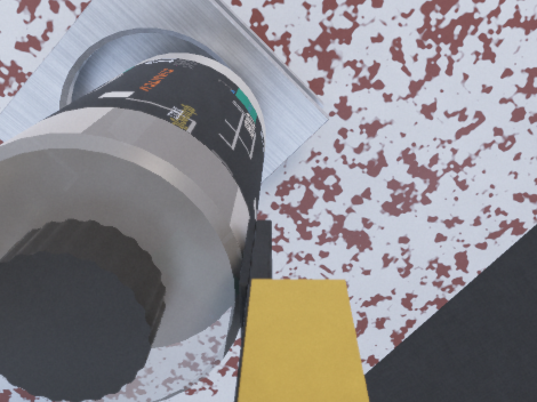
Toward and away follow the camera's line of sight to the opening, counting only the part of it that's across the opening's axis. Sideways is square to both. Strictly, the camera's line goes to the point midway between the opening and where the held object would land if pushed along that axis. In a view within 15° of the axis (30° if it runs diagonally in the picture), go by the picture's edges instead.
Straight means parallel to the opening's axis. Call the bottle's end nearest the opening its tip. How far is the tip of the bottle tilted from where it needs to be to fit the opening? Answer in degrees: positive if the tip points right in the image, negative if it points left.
+3°
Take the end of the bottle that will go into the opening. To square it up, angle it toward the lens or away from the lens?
Toward the lens
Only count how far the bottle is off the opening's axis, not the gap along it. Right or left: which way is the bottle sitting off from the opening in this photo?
right
